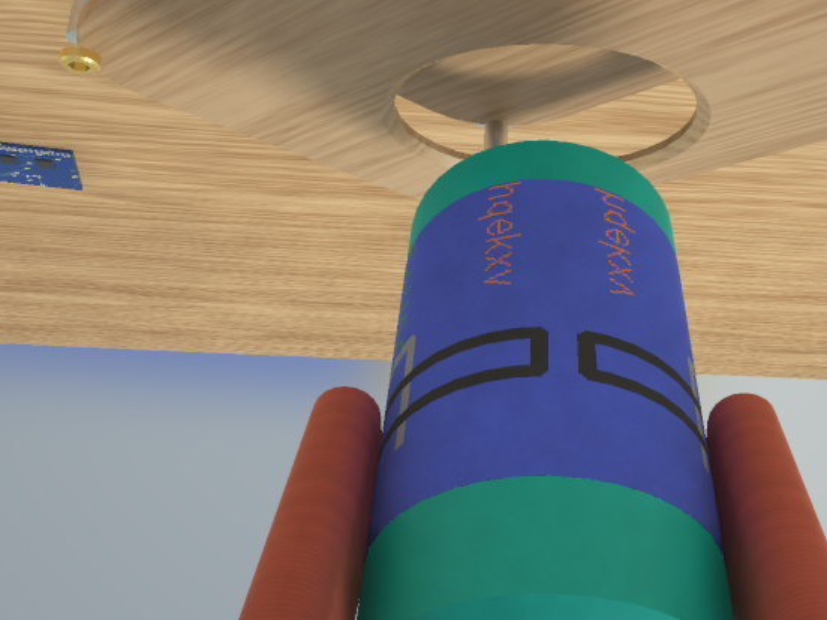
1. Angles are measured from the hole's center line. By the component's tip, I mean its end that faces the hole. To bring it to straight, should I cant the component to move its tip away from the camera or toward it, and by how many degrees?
Tip toward the camera, 30°

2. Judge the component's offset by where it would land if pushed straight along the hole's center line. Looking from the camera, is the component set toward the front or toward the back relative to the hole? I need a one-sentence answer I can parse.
It is set toward the front.
